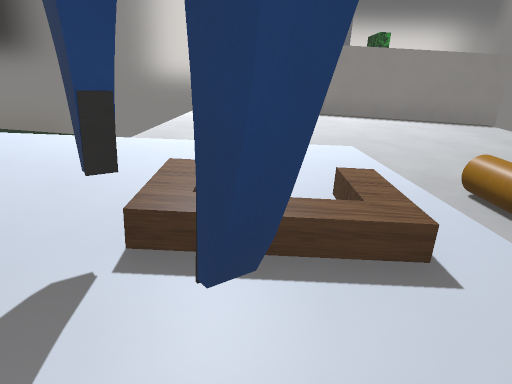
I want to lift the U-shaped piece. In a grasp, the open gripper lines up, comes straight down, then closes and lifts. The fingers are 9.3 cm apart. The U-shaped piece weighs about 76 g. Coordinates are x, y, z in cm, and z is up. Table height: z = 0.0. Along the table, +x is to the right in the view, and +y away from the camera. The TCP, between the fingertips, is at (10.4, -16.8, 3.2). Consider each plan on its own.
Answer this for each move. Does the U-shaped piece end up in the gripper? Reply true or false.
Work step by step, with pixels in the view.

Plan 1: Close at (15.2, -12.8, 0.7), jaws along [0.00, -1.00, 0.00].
Open fingertips: (282, 290) and (272, 197)
Their height above the table: 0.7 cm
Way in: clear.
The fingers overlap it by 1.2 cm from their tips.
Width at the pads: 2.5 cm
Once gripped, the pads press on it head-on.
Weight: about 76 g
Center of mass: (276, 207), 2.3 cm horizontally from the middle of where it's gripped
The pads can hold that.
Answer: true

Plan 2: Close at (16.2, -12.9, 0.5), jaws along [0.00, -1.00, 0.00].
Open fingertips: (312, 300) and (289, 203)
Their height above the table: 0.5 cm
Way in: clear.
The fingers overlap it by 1.4 cm from their tips.
Width at the pads: 2.5 cm
Once gripped, the pads press on it head-on.
Weight: about 76 g
Center of mass: (276, 207), 2.4 cm horizontally from the middle of where it's gripped
The pads can hold that.
Answer: true
